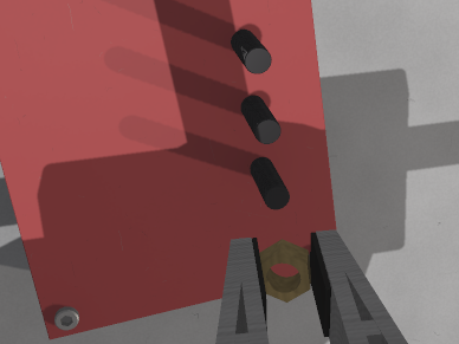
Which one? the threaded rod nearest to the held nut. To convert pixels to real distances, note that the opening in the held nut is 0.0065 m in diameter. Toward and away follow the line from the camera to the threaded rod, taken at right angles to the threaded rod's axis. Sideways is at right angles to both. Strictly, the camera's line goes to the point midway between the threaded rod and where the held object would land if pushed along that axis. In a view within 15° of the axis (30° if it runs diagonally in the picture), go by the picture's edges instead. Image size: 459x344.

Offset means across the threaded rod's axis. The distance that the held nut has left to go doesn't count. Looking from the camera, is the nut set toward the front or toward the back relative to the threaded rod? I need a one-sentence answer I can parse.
It is set toward the back.
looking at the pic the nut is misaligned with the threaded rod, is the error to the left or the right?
to the left
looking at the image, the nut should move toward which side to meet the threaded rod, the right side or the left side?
the right side
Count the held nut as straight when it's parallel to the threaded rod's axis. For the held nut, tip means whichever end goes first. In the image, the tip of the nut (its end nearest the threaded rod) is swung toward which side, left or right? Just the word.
right
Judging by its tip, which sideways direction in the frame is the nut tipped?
Right
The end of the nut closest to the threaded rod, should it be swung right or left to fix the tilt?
It should be swung left.
